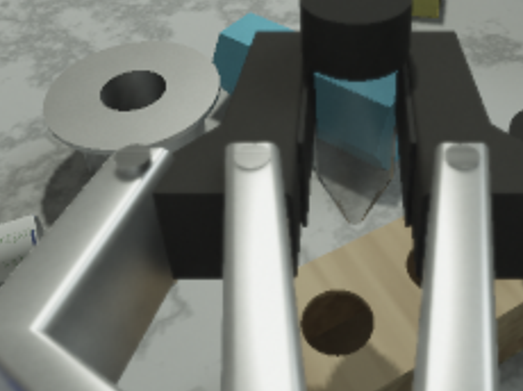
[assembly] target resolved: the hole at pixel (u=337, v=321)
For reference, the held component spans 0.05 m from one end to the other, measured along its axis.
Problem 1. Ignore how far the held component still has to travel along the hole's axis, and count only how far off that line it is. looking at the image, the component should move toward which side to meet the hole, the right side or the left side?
the left side
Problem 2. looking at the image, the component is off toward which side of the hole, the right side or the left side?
the right side
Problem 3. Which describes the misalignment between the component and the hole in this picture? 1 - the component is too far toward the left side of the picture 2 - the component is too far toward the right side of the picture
2
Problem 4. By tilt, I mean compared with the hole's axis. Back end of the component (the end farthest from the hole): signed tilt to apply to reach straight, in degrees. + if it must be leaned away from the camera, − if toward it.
-2.7°
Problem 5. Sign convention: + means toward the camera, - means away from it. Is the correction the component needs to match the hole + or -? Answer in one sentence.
The correction is +.
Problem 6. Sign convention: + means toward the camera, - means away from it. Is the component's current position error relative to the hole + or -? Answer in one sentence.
The error is -.
